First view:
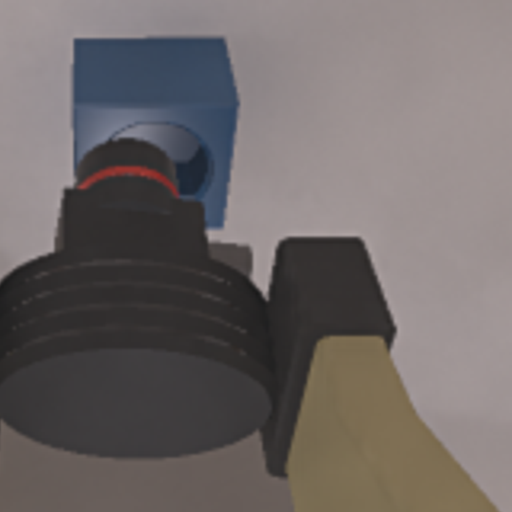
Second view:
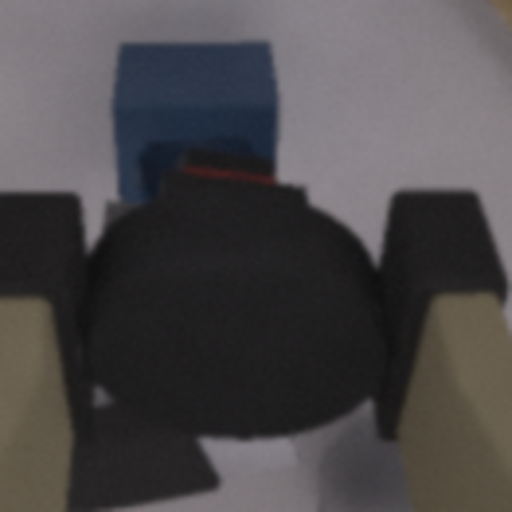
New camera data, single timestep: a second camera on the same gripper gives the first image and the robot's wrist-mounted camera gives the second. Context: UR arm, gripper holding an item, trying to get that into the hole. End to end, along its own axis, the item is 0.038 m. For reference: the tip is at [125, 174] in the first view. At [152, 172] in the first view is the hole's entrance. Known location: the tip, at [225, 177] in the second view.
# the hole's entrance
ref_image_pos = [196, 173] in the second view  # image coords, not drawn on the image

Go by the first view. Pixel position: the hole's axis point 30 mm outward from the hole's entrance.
[166, 330]
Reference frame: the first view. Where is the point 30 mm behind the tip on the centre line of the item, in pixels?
[131, 350]
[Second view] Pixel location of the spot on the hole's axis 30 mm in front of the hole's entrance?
[199, 329]
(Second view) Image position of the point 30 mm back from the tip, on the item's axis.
[235, 313]
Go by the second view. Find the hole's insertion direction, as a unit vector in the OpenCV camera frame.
[-0.02, -0.65, 0.76]
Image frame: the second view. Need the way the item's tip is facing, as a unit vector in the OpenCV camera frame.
[-0.02, -0.57, 0.82]
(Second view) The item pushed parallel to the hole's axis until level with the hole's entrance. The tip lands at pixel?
[225, 174]
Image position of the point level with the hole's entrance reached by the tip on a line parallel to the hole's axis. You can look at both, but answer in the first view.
[125, 172]
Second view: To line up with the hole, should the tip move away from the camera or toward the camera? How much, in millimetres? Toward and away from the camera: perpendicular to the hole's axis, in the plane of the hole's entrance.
toward, 0.3 mm
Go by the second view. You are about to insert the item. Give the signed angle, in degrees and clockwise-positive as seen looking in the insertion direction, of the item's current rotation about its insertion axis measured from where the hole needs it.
+9.1°
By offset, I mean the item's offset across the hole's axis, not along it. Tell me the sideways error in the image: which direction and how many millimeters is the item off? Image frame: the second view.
Right, 3.9 mm
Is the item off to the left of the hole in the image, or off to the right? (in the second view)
It's off to the right.
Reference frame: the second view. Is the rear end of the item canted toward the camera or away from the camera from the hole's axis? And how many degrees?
toward, 5.9 degrees
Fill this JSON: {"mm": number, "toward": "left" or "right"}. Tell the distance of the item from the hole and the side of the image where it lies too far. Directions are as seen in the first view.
{"mm": 3.9, "toward": "left"}
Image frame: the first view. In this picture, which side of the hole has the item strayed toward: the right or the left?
It has strayed toward the left.
